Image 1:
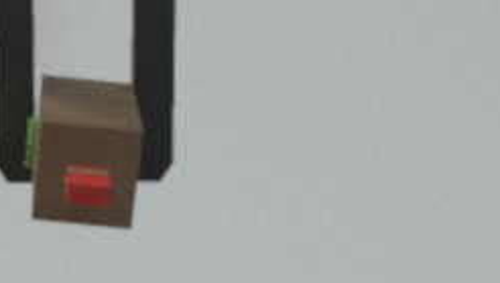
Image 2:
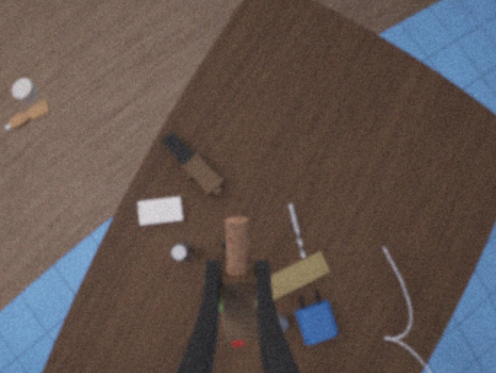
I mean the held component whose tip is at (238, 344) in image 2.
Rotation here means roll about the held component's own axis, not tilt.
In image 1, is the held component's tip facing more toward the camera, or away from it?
toward
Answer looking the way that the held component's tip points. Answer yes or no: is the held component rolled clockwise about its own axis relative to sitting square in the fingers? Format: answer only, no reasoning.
no
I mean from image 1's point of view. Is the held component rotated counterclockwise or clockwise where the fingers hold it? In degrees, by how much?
clockwise, 6.3°
